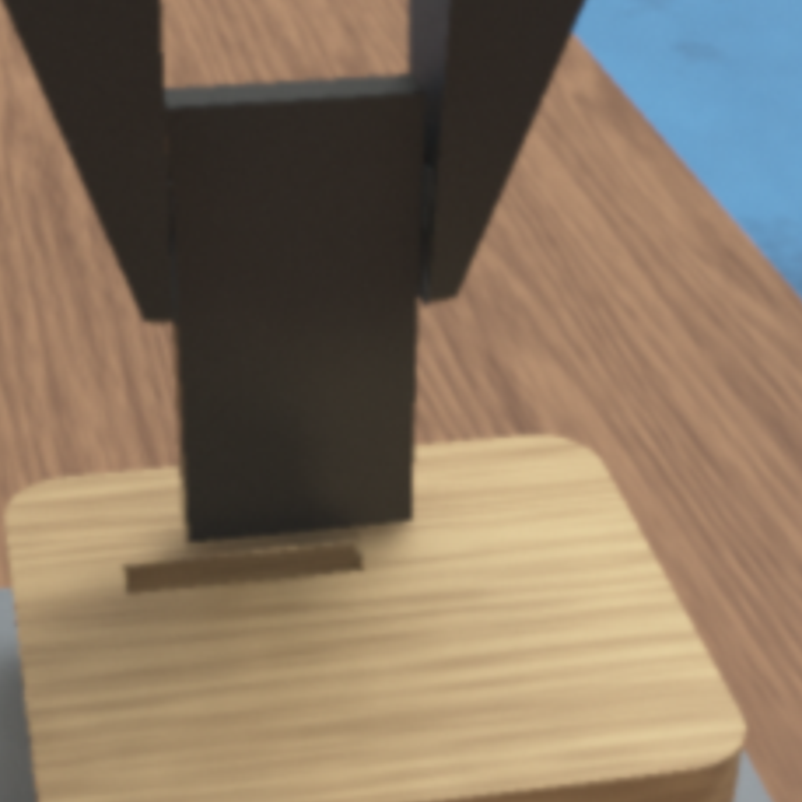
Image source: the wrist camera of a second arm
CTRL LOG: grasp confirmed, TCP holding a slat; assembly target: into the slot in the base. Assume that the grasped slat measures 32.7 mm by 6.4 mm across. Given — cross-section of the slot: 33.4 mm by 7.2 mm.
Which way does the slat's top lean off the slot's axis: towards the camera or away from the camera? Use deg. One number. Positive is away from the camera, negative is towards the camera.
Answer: 0.0
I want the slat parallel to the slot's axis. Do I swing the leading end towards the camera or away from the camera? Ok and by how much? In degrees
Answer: 0.0°
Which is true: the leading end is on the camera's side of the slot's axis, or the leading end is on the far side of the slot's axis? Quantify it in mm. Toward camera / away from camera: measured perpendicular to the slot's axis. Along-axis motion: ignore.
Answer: Far side, 9.0 mm
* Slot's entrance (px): (243, 566)
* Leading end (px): (297, 521)
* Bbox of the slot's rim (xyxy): [122, 541, 364, 592]
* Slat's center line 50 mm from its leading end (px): (293, 196)
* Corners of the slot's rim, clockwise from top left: (122, 564), (354, 541), (364, 569), (128, 592)
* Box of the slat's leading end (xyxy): [181, 499, 412, 544]
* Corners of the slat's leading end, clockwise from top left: (181, 520), (402, 499), (412, 522), (187, 544)
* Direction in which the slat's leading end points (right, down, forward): [-0.02, 0.78, 0.62]
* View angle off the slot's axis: 56.1°
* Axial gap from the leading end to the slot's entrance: 1.7 mm
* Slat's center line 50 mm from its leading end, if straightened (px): (293, 196)
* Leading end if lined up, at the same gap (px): (243, 557)
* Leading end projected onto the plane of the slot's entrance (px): (297, 531)
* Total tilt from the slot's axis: 0.0°
